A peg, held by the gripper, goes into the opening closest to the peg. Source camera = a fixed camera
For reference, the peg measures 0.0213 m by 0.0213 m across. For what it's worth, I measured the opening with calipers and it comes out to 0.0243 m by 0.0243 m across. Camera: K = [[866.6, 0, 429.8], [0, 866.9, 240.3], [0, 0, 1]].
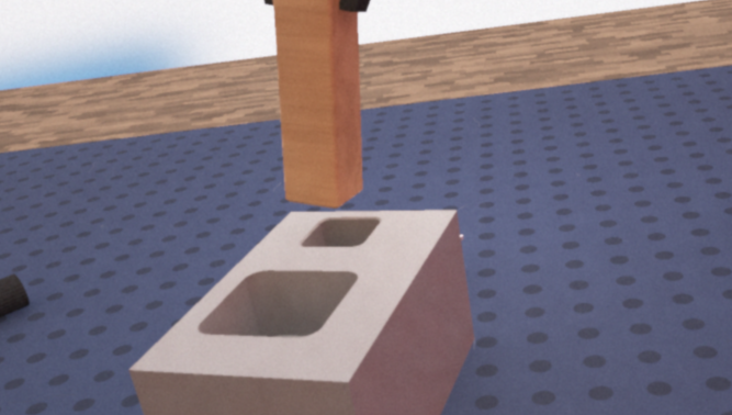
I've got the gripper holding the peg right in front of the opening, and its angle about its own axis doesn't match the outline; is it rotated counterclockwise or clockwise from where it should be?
It's rotated 5° clockwise from where it should be.
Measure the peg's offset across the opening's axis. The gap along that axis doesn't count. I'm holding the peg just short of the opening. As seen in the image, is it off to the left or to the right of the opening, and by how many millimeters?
To the left, 3.1 mm
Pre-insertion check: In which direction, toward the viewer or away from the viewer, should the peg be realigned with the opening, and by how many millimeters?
Away from the viewer, 2.7 mm
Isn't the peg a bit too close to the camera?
Yes
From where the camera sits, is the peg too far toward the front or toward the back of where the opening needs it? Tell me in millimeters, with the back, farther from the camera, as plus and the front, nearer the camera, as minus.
-2.7 mm
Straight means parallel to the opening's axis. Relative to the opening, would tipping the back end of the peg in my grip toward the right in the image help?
No
